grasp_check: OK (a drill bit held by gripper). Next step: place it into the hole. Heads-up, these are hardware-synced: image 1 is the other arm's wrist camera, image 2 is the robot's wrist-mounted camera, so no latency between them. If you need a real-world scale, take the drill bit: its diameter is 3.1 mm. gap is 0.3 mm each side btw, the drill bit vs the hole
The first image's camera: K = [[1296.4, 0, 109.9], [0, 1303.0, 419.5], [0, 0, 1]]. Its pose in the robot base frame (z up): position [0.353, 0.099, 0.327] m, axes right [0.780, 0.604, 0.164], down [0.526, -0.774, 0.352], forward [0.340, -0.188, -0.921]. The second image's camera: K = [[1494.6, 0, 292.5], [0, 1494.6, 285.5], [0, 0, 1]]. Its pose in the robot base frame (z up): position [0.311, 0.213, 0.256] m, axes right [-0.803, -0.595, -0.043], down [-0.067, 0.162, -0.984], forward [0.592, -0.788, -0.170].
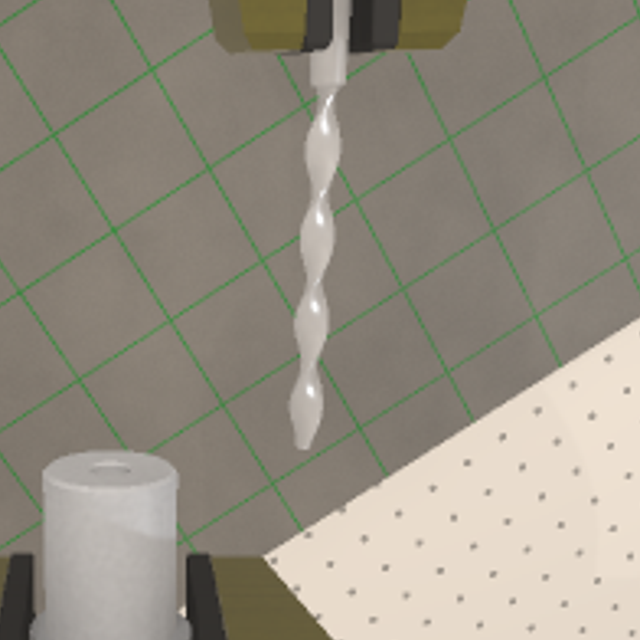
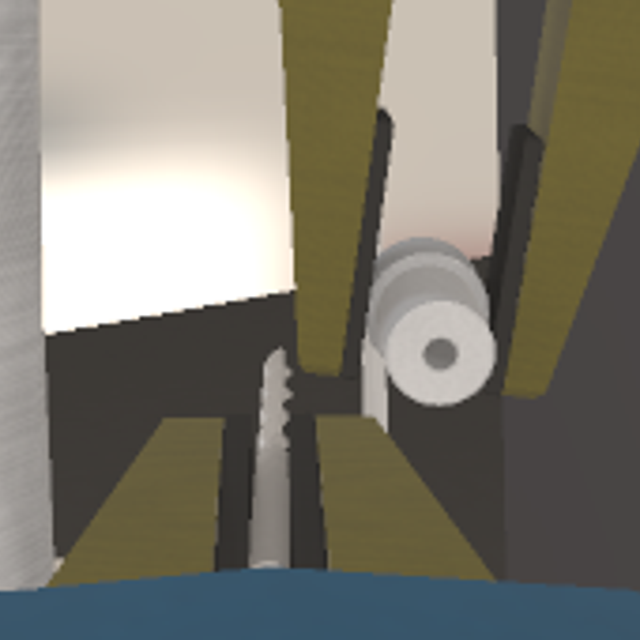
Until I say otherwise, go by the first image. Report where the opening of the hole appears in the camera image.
[110, 468]

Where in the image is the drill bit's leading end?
[303, 444]

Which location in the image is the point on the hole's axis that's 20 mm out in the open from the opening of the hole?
[109, 247]

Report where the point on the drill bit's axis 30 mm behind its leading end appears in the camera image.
[325, 111]

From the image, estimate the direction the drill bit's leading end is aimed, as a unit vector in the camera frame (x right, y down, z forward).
[-0.02, 0.95, 0.30]

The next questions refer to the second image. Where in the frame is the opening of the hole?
[440, 355]

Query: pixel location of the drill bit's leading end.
[278, 361]

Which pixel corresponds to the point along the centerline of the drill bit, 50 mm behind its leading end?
[269, 537]

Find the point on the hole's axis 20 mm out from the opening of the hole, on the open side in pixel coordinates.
[462, 419]

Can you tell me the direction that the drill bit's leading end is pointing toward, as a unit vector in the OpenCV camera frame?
[0.00, -0.22, 0.97]

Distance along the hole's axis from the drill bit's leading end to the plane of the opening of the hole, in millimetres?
1 mm

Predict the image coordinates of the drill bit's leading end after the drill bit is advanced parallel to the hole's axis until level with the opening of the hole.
[278, 356]

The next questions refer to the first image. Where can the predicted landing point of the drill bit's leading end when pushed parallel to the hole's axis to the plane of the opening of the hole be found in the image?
[302, 460]

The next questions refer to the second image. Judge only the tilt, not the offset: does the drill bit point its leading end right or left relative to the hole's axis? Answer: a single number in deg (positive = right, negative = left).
0

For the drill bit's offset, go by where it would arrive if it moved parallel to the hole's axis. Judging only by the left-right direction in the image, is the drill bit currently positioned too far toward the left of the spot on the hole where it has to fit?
Yes

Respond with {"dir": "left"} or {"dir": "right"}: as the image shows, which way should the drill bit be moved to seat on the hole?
{"dir": "right"}

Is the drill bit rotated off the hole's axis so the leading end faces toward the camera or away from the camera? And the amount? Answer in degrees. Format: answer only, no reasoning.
away, 3 degrees

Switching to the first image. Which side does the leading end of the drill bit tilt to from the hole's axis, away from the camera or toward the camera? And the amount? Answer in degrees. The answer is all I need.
away, 3 degrees
